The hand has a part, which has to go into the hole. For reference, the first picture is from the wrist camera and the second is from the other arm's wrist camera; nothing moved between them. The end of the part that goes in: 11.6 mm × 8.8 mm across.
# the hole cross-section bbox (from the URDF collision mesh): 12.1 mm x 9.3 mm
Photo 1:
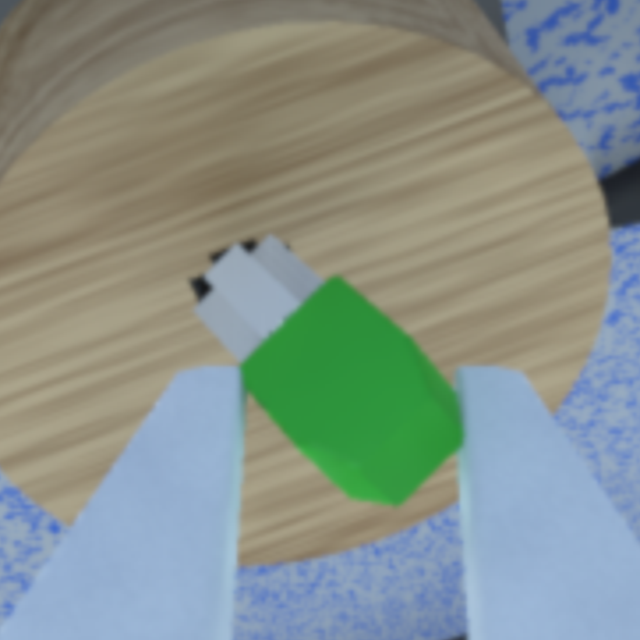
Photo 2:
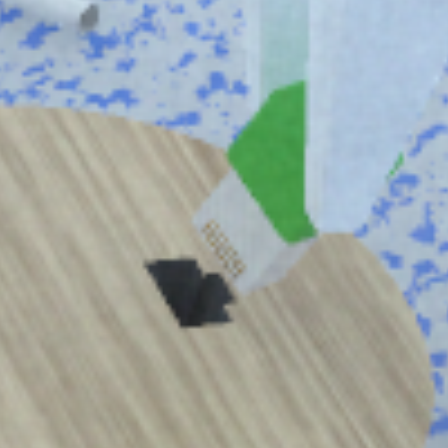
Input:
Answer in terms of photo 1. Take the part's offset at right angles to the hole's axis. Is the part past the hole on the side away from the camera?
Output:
No
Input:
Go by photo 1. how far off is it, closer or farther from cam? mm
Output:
closer, 4.5 mm
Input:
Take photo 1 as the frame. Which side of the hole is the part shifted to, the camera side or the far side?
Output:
The camera side, 4.5 mm.
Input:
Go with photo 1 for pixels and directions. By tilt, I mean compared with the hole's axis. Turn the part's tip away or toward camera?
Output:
toward
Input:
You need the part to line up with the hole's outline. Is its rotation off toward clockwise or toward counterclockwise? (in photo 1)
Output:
It's off toward counterclockwise.
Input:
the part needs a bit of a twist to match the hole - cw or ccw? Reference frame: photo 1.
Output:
cw
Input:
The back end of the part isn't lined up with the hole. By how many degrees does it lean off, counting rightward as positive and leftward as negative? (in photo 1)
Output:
+17°
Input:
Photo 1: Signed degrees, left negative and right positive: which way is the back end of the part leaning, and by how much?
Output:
+17°
